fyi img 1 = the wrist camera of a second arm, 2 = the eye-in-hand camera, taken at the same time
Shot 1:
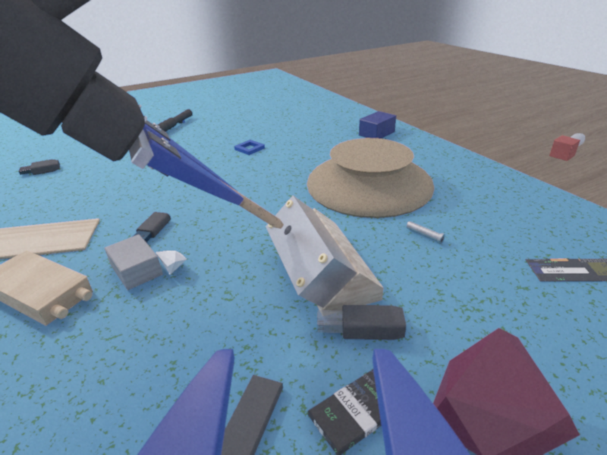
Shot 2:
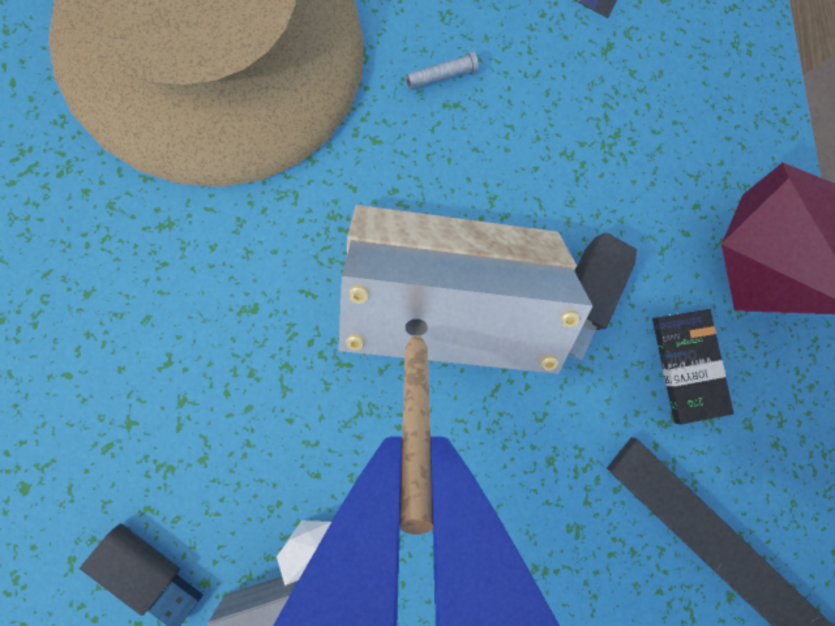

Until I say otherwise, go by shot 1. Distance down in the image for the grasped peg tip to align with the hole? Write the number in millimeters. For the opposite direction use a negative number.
0.0

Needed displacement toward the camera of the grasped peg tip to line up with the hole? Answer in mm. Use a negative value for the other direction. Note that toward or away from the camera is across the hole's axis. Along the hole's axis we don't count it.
0.0
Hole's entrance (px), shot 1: [287, 230]
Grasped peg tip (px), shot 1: [281, 226]
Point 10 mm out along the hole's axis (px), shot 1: [277, 223]
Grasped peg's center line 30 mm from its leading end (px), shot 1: [247, 204]
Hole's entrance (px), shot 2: [416, 327]
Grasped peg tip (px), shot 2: [416, 340]
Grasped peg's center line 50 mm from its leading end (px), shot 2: [416, 491]
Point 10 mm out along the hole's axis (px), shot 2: [416, 348]
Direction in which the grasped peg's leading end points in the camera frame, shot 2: [0.00, -0.62, 0.79]
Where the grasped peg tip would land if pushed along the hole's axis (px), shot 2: [416, 327]
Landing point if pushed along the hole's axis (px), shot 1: [287, 230]
